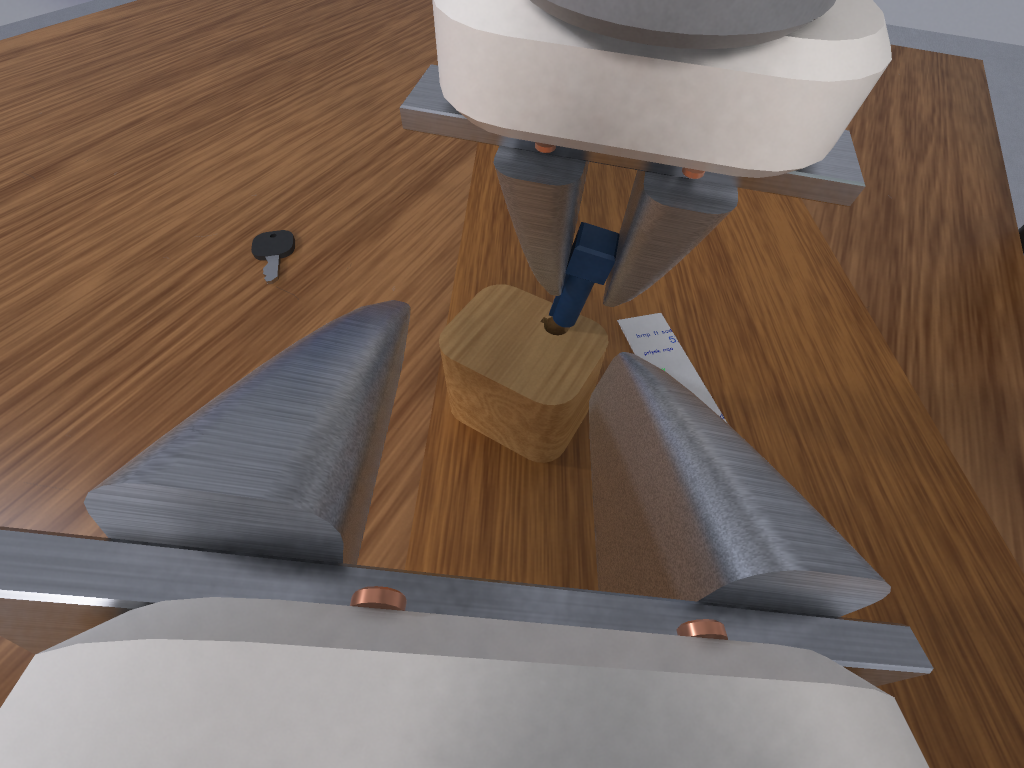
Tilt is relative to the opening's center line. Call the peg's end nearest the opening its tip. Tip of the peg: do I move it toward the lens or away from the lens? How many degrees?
Toward the lens, 3°
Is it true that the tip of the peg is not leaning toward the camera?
Yes
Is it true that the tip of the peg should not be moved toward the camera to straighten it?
No
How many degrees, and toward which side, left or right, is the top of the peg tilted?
10 degrees, right
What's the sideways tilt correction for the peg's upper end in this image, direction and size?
Left, 10°
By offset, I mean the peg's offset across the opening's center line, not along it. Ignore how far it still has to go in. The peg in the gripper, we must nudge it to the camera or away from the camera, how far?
To the camera, 2.9 mm.
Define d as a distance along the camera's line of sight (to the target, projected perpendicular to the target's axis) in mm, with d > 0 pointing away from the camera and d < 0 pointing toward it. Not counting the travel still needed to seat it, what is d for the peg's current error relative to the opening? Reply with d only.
2.9
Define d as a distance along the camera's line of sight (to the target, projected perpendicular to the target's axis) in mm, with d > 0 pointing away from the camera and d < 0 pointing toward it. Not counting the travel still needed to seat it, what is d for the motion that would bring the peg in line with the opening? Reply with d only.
-2.9
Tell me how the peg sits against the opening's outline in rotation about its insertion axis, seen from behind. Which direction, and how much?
Counterclockwise, 18 degrees
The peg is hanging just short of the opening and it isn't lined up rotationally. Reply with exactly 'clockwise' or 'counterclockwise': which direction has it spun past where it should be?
counterclockwise
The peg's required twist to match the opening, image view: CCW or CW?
CW
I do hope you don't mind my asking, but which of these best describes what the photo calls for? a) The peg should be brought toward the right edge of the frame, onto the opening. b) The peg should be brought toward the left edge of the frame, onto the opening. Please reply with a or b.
b
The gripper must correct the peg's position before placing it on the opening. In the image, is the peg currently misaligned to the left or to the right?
To the right
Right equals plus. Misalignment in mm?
2.6 mm
